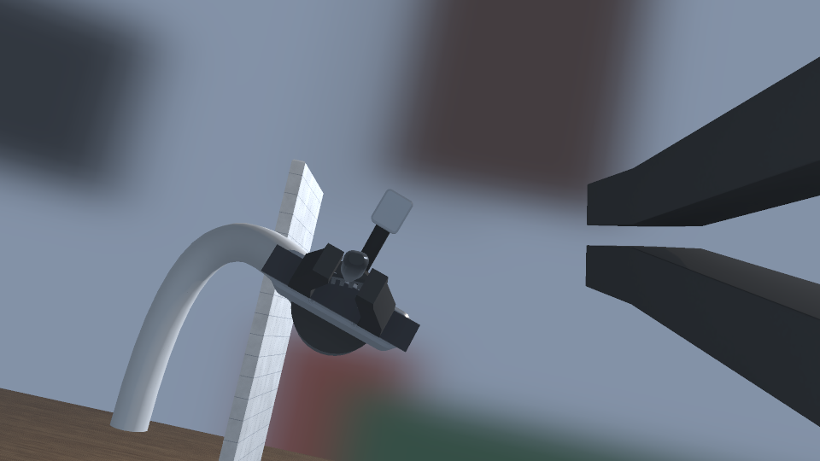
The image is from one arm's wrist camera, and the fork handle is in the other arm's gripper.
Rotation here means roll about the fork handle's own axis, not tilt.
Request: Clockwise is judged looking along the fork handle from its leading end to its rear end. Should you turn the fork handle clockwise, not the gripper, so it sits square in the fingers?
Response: yes

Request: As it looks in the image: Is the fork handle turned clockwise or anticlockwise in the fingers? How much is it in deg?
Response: anticlockwise, 17°
